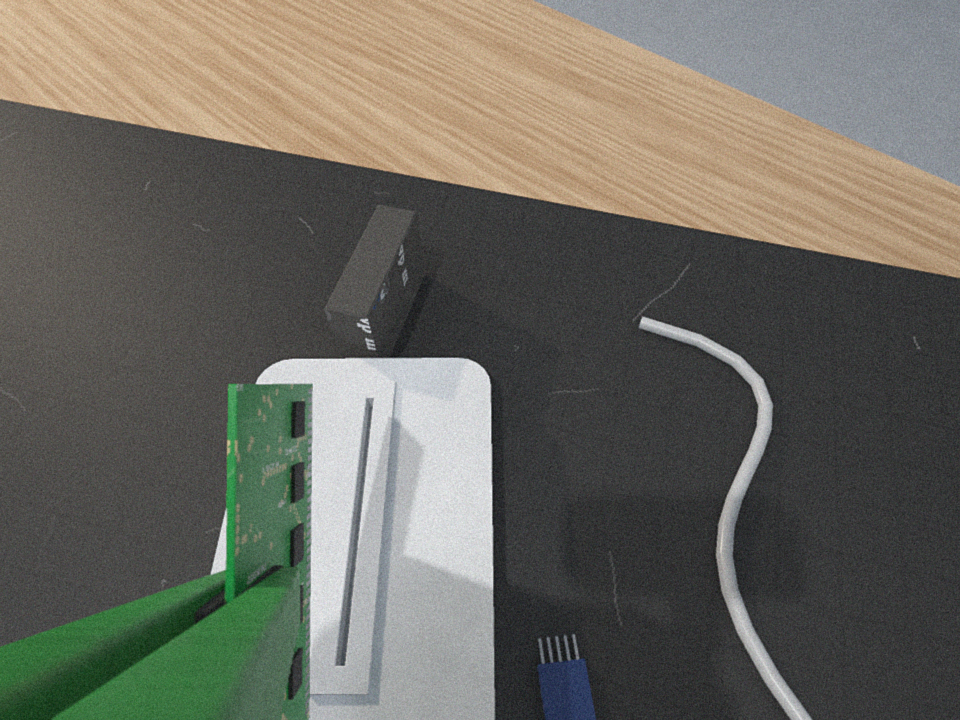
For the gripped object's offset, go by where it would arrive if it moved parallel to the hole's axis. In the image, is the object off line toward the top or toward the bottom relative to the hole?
Toward the bottom
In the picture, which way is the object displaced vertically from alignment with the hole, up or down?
Down
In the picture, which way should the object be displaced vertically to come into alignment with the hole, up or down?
Up
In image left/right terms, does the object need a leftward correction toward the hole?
No
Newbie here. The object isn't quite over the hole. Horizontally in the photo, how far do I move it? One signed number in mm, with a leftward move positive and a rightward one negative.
-4.7 mm
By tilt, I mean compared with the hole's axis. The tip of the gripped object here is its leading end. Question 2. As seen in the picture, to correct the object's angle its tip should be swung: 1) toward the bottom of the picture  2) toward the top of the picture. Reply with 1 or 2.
1
